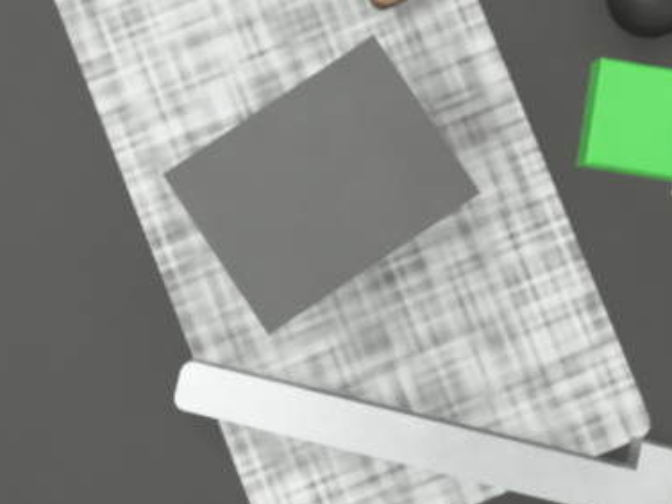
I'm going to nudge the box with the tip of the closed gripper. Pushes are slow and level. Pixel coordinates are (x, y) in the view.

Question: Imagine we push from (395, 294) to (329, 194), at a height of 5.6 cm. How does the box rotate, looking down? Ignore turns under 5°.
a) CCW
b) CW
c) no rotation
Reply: c
